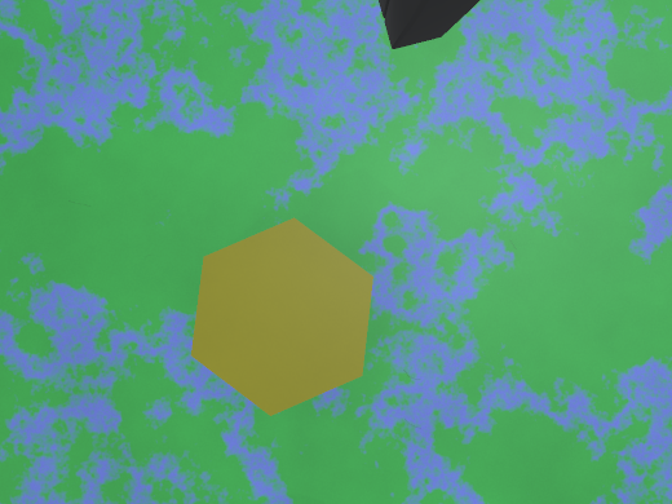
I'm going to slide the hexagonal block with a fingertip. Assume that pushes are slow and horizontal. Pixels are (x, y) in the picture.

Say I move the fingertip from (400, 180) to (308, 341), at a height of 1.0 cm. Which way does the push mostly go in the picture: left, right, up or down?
down

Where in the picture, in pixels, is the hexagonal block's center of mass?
(284, 313)

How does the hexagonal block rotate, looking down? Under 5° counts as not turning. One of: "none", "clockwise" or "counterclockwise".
clockwise
